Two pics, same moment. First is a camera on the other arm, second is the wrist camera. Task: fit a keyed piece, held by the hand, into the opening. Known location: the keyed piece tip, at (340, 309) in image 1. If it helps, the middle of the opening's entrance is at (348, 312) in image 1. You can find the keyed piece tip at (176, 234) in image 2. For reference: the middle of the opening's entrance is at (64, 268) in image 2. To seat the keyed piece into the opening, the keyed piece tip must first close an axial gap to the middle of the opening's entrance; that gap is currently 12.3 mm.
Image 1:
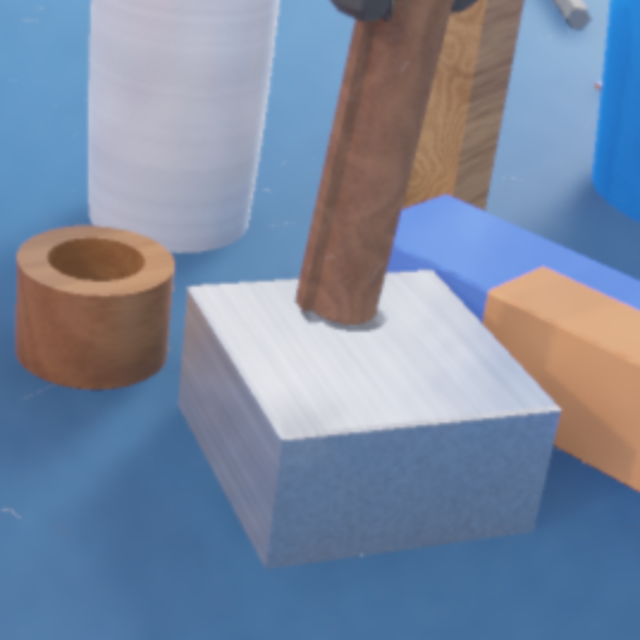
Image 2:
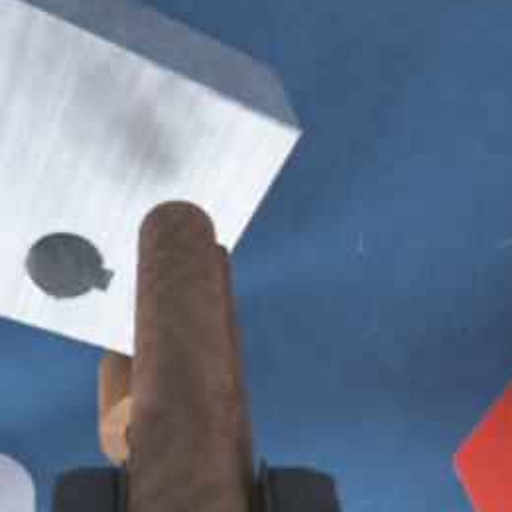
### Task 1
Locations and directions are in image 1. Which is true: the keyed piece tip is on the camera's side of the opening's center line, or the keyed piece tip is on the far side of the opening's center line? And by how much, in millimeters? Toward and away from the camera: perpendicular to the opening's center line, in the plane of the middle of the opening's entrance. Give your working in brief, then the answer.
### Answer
Image 1: tip at (340, 309), opening at (348, 312)
Image 2: tip at (176, 234), opening at (64, 268)
Let g be the gap along the axis, d the offset away from image 1's camera, and s the offset to the right in image 1
s ≈ -1.5 mm
In image 1 it looks 0.4 mm out along the axis: 0.89 g + 0.46 d = 0.4
In image 2 it looks 16.9 mm across the axis (right is positive): -0.69 d - 0.72 s = 16.9
Solving: g = 12.3 mm, d = -22.9 mm
Final answer: Camera's side, 22.9 mm
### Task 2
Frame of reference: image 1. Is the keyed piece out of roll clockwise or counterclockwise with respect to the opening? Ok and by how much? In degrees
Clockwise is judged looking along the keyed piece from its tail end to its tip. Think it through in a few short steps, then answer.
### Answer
Across its tip, its midline runs from (305, 309) to (374, 308)
Matched to the opening, that would run from (305, 308) to (374, 309)
So it's rolled about 2° counterclockwise
Final answer: Counterclockwise, 2°
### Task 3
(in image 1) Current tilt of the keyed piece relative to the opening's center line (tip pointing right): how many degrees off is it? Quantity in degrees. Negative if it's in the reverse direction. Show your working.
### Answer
Tip at (340, 309)
50 mm back along its center line: (408, 15)
If it were straight, that would be at (382, 13)
The difference has a component of 26.5 px right
At about 6.7 px/mm, that's 26.5 / 6.7 = 4.0 mm
Its tail end leans asin(4.0 / 50) = 5° that way, so its tip points left
Final answer: -5
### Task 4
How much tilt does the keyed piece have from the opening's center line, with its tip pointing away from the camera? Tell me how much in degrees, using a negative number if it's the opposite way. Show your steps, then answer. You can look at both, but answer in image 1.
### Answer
Tip at (340, 309)
50 mm back along its center line: (408, 15)
If it were straight, that would be at (382, 13)
The difference has a component of 2.9 px away from the camera
At about 1.89 px/mm, that's 2.9 / 1.89 = 1.5 mm
Its tail end leans asin(1.5 / 50) = 2° that way, so its tip points towards the camera
Final answer: -2
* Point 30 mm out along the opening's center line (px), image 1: (370, 160)
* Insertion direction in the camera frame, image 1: [-0.11, 0.87, 0.48]
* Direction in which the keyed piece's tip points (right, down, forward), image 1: [-0.19, 0.87, 0.45]
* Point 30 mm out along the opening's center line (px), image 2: (62, 383)
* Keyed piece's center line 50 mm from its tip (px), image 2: (184, 475)
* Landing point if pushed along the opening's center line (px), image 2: (170, 194)
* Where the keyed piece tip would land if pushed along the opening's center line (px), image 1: (331, 373)
